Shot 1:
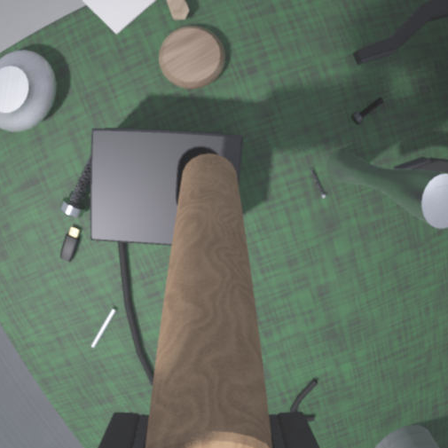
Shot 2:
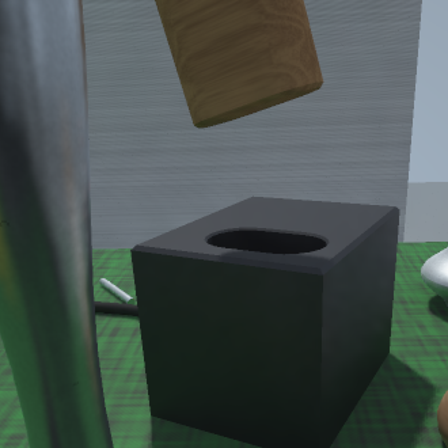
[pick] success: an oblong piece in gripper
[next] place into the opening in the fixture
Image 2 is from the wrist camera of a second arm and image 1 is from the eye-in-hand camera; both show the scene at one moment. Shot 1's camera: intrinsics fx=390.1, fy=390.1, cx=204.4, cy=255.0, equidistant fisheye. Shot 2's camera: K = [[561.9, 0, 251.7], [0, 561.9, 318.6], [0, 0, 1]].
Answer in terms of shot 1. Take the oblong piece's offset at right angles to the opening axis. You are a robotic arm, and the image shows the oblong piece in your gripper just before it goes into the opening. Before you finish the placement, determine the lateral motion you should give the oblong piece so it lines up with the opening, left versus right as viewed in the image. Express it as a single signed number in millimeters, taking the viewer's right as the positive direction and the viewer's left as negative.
-5 mm
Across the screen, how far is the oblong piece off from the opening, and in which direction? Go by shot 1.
5 mm to the right
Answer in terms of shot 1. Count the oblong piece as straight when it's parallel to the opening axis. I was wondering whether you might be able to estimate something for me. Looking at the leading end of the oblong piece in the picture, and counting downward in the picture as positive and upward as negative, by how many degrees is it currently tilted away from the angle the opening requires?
-16.4°
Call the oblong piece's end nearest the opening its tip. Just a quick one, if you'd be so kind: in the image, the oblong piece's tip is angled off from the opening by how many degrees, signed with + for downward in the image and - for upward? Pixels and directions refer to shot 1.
-16.4°
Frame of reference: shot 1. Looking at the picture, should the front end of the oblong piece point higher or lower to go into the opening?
lower
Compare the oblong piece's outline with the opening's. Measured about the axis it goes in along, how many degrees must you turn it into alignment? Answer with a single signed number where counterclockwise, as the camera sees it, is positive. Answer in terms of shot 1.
-4.1 degrees
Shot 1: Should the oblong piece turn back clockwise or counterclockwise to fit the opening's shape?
clockwise
